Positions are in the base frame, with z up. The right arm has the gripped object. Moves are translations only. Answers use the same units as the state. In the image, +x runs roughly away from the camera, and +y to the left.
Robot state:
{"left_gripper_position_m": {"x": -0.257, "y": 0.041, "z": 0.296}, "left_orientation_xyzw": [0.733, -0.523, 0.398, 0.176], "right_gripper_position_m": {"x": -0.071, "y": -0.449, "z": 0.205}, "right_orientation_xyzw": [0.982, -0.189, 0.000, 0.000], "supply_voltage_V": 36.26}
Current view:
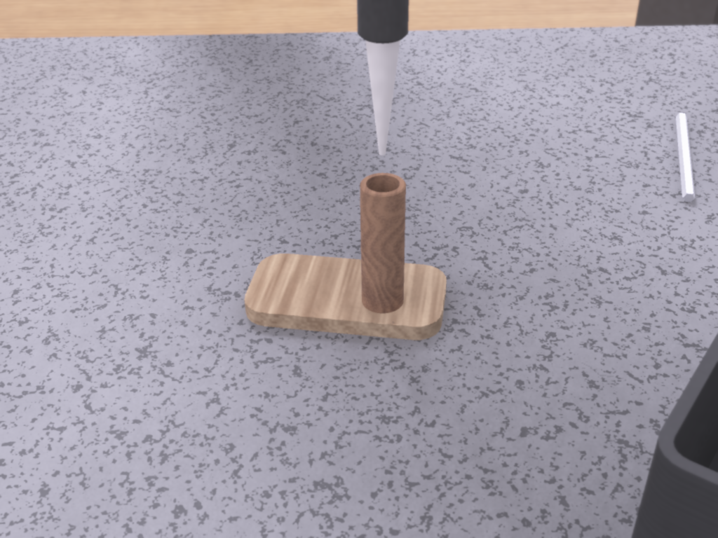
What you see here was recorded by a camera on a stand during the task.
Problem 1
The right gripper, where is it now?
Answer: {"x": -0.071, "y": -0.449, "z": 0.205}
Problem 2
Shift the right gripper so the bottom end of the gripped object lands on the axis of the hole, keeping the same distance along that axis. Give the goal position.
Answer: {"x": -0.071, "y": -0.449, "z": 0.205}
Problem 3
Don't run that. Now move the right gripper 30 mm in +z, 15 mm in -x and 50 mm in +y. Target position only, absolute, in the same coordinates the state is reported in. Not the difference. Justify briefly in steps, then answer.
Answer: Now at {"x": -0.071, "y": -0.449, "z": 0.205}
Move by {"x": -0.015, "y": 0.050, "z": 0.030}
x: -0.071 - 0.015 = -0.086
y: -0.449 + 0.050 = -0.399
z: 0.205 + 0.030 = 0.235
Answer: {"x": -0.086, "y": -0.399, "z": 0.235}
